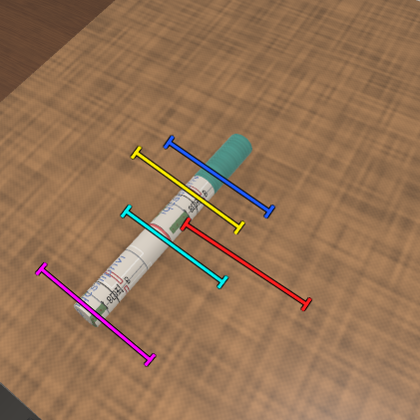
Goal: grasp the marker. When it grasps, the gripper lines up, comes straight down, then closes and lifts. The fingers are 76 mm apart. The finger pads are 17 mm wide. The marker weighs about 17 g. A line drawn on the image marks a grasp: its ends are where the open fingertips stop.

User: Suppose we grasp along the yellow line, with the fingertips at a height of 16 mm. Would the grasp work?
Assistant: No.
